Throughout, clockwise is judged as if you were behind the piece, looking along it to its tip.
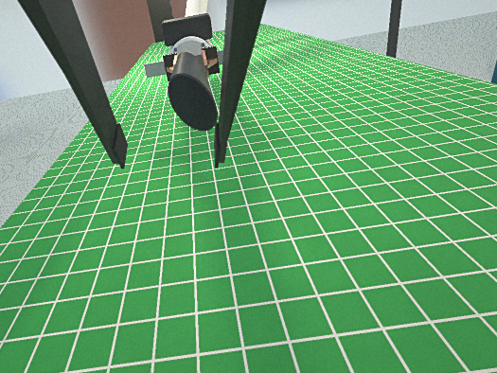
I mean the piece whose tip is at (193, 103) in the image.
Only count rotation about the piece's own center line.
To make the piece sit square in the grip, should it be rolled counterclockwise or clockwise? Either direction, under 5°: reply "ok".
Counterclockwise
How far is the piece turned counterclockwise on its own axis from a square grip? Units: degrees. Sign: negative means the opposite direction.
-25
